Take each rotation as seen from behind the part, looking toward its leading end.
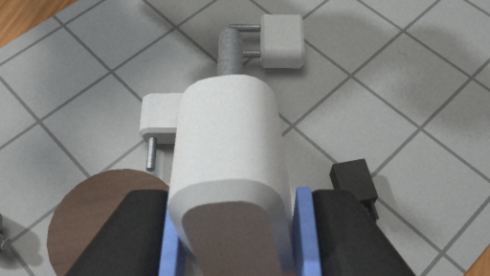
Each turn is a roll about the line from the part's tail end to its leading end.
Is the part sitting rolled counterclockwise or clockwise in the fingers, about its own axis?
counterclockwise
